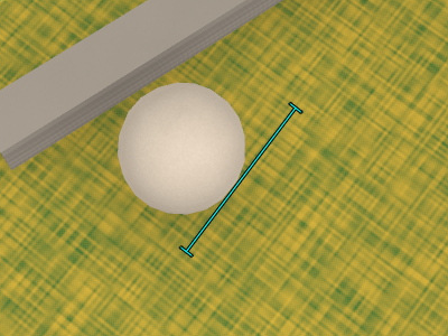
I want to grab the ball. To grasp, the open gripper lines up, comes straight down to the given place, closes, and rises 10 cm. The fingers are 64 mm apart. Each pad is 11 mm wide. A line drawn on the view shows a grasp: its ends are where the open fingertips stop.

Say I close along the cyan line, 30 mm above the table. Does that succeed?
No.
